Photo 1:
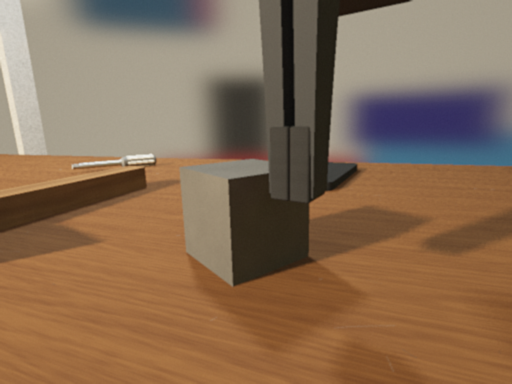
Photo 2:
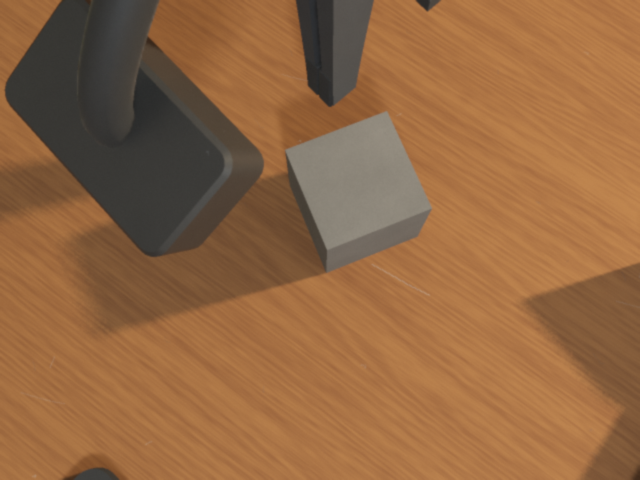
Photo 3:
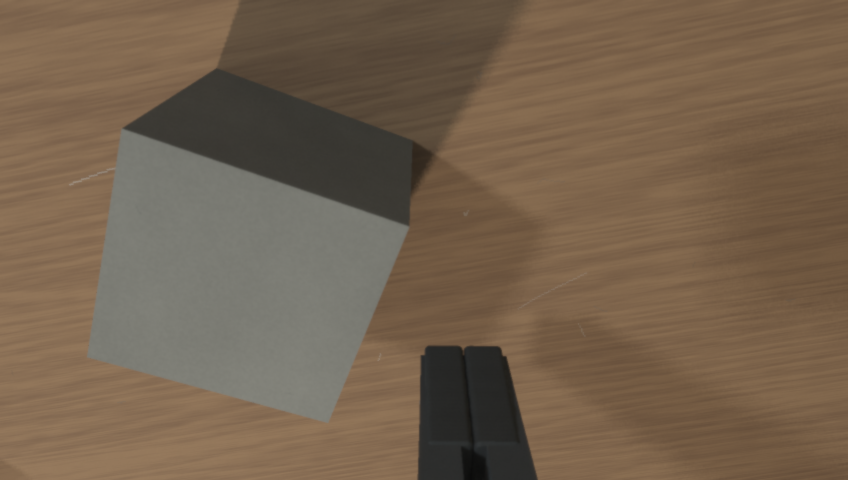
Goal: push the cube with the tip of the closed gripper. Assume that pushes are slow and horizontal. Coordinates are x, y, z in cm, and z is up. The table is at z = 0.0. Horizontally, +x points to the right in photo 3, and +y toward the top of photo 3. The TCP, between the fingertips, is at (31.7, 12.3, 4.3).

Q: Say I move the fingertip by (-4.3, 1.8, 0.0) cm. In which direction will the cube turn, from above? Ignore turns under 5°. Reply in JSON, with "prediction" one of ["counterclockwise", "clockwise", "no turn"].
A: {"prediction": "clockwise"}
